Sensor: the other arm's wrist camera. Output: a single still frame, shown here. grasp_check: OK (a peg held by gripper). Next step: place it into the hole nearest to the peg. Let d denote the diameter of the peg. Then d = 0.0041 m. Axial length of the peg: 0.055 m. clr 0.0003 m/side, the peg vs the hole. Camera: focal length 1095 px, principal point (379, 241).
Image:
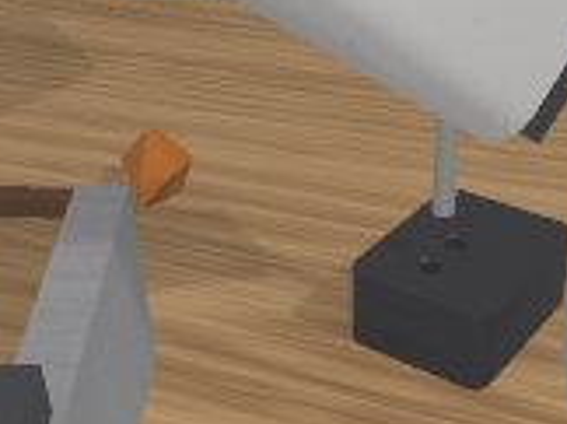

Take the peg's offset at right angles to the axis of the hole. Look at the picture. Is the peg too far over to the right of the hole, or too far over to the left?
right
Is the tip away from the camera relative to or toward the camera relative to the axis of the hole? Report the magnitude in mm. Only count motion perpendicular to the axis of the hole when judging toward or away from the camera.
2.3 mm away
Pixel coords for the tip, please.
(443, 211)
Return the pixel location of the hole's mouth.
(430, 265)
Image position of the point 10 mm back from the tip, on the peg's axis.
(445, 160)
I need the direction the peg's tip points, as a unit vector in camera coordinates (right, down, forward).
[-0.01, 0.84, 0.54]
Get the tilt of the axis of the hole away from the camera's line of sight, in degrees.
57
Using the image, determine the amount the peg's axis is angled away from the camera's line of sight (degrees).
59
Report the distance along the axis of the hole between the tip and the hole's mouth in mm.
10.1 mm
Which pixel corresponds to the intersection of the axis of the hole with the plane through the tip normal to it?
(432, 217)
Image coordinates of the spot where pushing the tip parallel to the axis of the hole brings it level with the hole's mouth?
(440, 259)
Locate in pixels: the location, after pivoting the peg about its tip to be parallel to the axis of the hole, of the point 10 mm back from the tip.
(445, 160)
